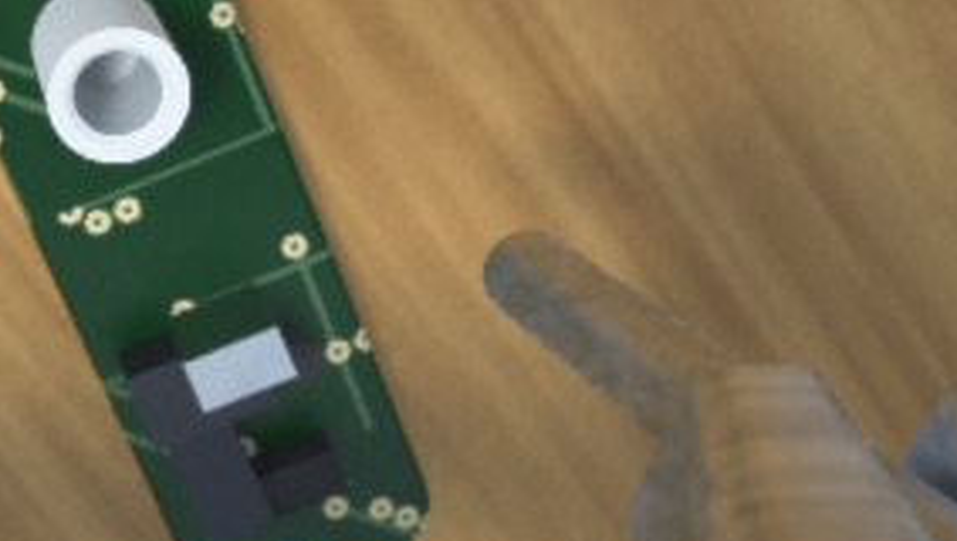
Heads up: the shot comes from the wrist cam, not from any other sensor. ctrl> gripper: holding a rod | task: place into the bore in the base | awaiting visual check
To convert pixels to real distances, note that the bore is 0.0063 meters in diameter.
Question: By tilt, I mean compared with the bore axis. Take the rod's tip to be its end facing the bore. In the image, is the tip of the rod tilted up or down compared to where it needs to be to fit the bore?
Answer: down

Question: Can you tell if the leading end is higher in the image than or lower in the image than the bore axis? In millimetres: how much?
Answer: 5 mm lower

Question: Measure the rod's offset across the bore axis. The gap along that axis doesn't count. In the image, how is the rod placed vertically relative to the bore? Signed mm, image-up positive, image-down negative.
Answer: -5 mm

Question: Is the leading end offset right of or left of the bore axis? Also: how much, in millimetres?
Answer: 22 mm right

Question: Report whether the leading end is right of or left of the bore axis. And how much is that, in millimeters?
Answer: 22 mm right
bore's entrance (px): [118, 96]
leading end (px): [527, 273]
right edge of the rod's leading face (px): [571, 273]
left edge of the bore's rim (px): [73, 96]
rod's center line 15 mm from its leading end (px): [632, 351]
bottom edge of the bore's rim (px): [117, 138]
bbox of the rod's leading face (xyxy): [482, 229, 571, 316]
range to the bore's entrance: 12.4 cm
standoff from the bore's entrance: 19 mm
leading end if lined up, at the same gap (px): [161, 199]
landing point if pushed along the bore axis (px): [431, 161]
